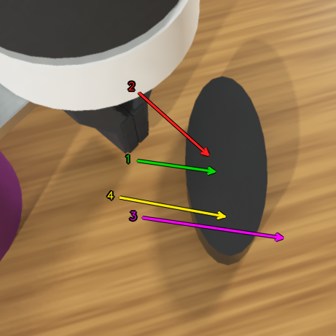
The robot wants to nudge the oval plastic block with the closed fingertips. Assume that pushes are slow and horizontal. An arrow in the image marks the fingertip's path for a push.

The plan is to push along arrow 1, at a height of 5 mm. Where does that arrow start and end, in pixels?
From (138, 160) to (214, 171)

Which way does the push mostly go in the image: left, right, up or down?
right

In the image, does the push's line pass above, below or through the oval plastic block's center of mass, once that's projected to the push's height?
Through it

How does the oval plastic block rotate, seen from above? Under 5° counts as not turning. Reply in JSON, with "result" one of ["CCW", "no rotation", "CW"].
{"result": "no rotation"}
